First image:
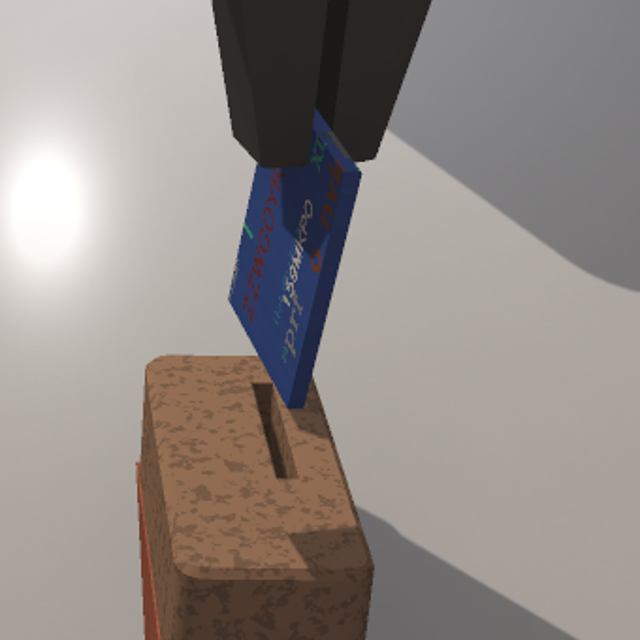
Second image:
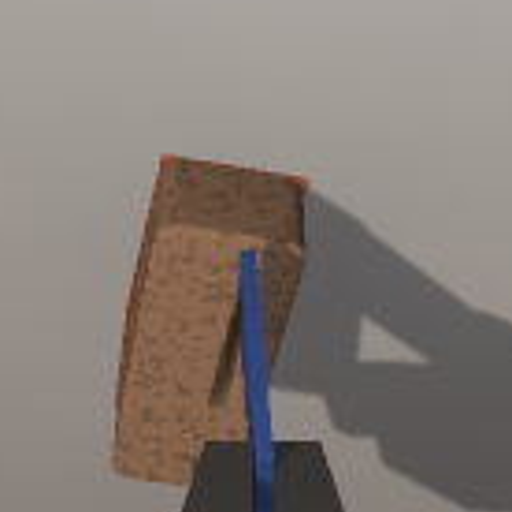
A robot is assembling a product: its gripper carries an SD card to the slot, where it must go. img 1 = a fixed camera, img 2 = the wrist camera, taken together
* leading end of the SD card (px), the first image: [264, 353]
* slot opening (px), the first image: [274, 428]
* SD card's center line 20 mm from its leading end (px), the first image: [296, 212]
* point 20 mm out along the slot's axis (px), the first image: [289, 272]
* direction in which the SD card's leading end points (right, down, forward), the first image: [-0.11, 0.80, 0.60]
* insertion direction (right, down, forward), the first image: [-0.01, 0.88, 0.48]
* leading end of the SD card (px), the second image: [248, 307]
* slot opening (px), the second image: [231, 351]
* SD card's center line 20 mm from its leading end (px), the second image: [257, 429]
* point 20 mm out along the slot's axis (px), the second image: [230, 454]
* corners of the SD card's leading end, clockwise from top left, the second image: [239, 248], [255, 248], [255, 359], [241, 359]
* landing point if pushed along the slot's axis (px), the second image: [248, 287]
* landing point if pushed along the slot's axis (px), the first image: [261, 381]
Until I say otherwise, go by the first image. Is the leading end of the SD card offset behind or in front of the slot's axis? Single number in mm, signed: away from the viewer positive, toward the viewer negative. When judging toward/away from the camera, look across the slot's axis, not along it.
12.2
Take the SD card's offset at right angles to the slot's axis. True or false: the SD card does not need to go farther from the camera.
True
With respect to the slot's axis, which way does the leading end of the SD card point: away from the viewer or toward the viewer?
away
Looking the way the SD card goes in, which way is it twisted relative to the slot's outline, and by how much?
Counterclockwise, 12°
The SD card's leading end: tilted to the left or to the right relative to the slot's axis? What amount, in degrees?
7° left
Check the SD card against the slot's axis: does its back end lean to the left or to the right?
right
